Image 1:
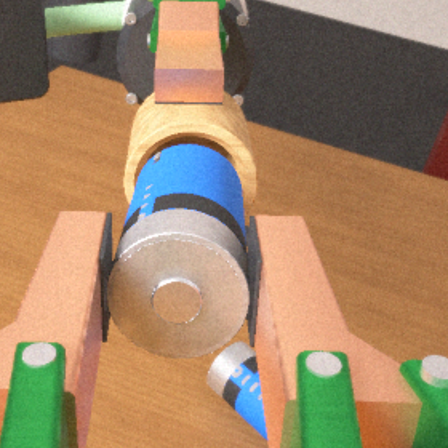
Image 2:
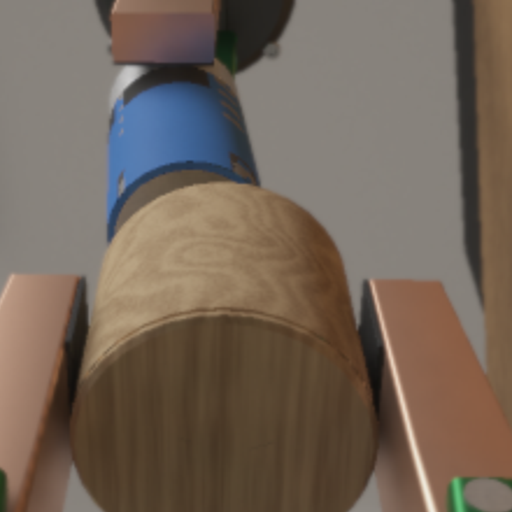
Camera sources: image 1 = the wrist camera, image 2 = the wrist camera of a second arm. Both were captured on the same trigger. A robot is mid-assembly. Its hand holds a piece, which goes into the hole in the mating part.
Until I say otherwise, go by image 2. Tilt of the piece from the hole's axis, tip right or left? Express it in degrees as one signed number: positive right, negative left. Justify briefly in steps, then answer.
Tip at (188, 235)
50 mm back along its center line: (174, 106)
If it were straight, that would be at (195, 118)
The difference has a component of 21.3 px left
At about 4.99 px/mm, that's 21.3 / 4.99 = 4.3 mm
Its back end leans asin(4.3 / 50) = 5° that way, so its tip points right
Answer: 5

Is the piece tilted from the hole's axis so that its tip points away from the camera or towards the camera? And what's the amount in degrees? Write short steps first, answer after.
Tip at (188, 235)
50 mm back along its center line: (174, 106)
If it were straight, that would be at (195, 118)
The difference has a component of 11.9 px towards the camera
At about 4.67 px/mm, that's 11.9 / 4.67 = 2.5 mm
Its back end leans asin(2.5 / 50) = 3° that way, so its tip points away from the camera
Answer: 3° away

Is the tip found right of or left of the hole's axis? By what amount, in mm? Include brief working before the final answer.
Tip at (188, 235), hole at (222, 293)
Gap along the axis ≈ 16.2 mm
Pushed straight in, it lands at (185, 287)
Its miss has a component of 36.8 px left
Scale that way ≈ 6.92 px/mm
Offset = 36.8 / 6.92 = 5.3 mm
Answer: 5.3 mm left
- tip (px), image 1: (188, 194)
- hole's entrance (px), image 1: (190, 184)
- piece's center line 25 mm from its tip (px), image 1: (183, 238)
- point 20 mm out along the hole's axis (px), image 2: (222, 228)
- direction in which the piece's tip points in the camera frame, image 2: [0.03, 0.50, -0.87]
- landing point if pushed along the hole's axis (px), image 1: (188, 166)

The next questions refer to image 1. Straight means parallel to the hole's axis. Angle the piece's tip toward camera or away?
toward

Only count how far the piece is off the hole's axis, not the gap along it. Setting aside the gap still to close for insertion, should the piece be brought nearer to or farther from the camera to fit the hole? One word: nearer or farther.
farther

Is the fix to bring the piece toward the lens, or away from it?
Away from the lens, 5.3 mm.
